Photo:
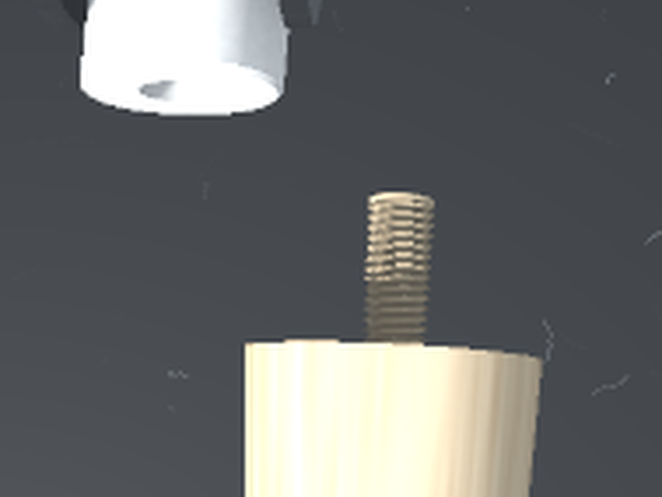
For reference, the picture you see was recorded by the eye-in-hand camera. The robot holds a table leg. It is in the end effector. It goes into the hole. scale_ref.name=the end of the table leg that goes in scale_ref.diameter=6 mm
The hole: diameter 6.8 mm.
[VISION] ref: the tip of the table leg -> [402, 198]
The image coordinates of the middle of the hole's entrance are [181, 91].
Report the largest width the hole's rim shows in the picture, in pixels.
86 px
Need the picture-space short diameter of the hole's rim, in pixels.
22 px
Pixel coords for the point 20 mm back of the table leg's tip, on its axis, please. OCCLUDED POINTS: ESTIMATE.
[390, 414]
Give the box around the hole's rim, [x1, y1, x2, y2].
[138, 80, 224, 102]
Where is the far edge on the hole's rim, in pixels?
[185, 102]
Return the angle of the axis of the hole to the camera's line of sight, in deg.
75°
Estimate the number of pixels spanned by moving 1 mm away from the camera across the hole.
3.4
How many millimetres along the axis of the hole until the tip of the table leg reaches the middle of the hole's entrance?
5.8 mm
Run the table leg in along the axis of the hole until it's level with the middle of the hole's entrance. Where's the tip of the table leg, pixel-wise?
[406, 137]
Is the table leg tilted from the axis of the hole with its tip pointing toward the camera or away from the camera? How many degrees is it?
Away, 1°
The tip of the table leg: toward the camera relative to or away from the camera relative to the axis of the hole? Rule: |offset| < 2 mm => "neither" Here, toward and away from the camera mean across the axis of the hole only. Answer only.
Away
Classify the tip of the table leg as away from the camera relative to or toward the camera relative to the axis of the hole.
Away
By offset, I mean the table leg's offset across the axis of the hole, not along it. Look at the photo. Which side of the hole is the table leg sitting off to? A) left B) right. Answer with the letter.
B
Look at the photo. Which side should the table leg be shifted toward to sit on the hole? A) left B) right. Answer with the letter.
A
